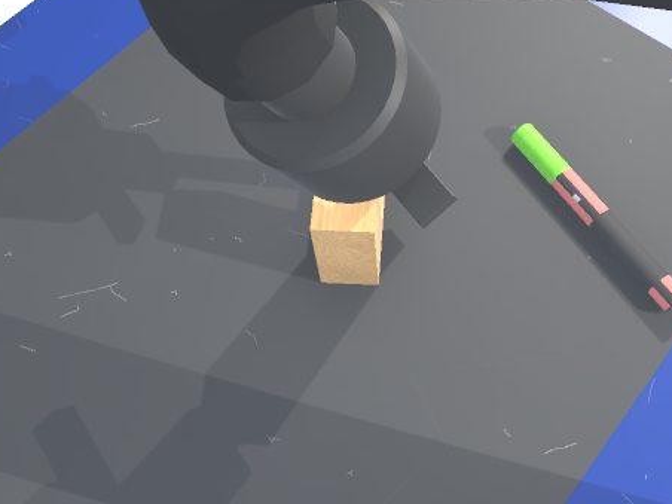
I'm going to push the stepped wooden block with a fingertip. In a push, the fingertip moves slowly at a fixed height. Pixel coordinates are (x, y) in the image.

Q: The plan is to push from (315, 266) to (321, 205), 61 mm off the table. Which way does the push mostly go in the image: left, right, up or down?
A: up

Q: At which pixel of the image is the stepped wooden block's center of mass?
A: (350, 223)

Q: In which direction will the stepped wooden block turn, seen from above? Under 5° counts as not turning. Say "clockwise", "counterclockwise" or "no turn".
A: clockwise
